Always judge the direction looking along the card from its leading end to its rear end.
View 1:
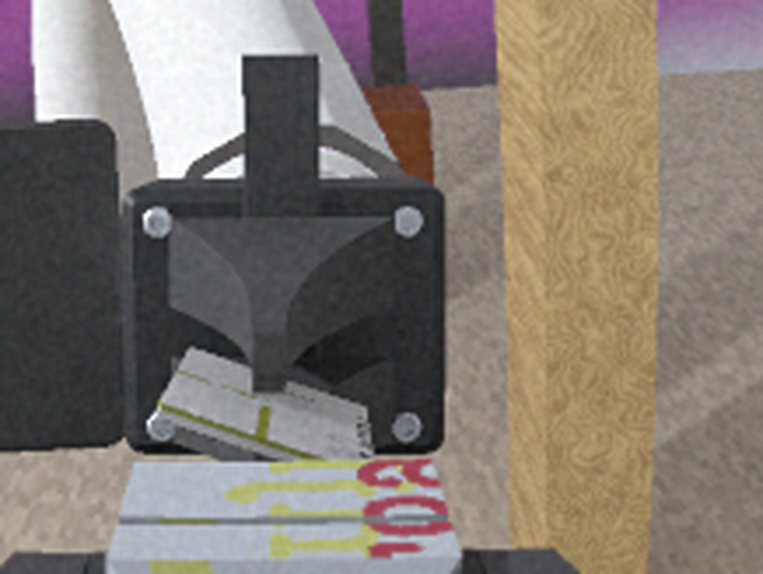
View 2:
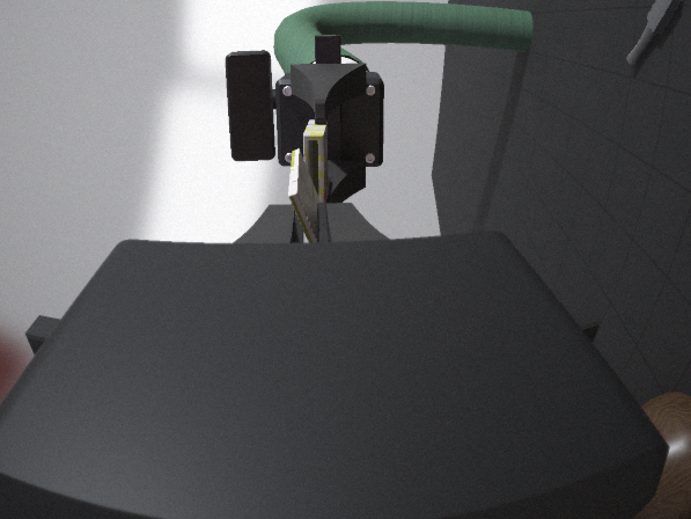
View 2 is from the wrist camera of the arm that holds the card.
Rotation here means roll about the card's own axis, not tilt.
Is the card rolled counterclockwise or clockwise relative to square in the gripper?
Clockwise
